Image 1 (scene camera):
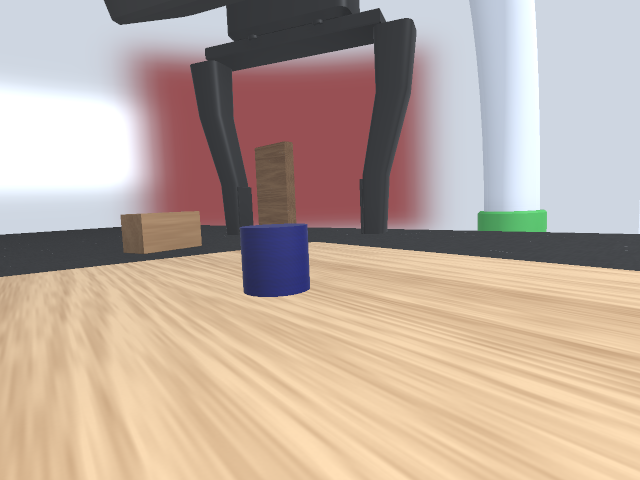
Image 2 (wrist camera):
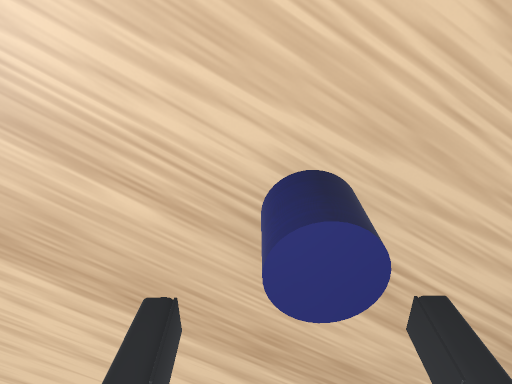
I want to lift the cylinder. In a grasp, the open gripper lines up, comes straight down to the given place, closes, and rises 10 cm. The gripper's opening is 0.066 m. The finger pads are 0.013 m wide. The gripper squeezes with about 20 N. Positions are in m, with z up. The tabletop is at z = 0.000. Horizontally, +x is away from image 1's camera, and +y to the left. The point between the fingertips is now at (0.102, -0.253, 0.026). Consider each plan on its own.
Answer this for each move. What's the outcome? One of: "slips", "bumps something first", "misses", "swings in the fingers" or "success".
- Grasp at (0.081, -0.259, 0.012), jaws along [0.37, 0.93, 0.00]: bumps something first
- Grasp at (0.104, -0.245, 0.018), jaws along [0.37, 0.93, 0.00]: slips
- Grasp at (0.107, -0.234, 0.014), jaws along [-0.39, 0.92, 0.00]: slips
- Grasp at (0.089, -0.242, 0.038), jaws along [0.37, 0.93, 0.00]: misses
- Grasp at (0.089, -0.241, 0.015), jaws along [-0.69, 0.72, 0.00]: success
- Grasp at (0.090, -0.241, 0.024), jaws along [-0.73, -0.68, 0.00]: success
